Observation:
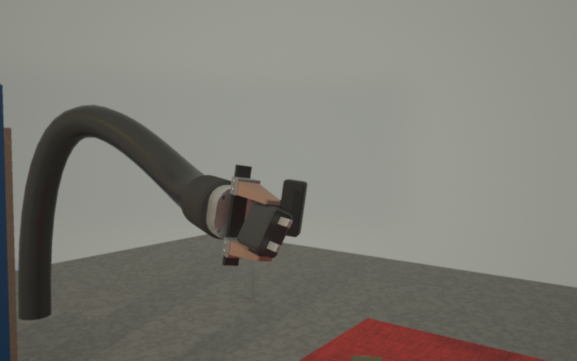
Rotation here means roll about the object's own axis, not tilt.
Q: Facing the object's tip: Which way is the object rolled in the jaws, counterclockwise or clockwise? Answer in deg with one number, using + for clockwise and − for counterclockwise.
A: 19
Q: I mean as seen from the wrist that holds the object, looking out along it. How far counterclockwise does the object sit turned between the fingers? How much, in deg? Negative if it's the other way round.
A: 19
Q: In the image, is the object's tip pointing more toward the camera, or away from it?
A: Toward
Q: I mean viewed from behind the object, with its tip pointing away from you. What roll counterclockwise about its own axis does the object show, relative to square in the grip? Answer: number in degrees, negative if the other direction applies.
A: 19
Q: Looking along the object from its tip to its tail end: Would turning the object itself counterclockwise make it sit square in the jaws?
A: Yes
